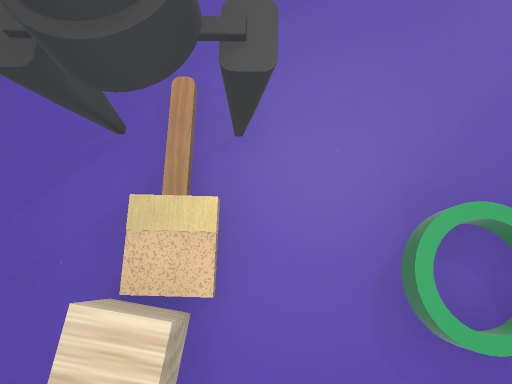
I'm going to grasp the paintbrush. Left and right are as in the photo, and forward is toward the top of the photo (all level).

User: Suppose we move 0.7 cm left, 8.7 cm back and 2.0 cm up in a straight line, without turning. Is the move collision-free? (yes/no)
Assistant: yes
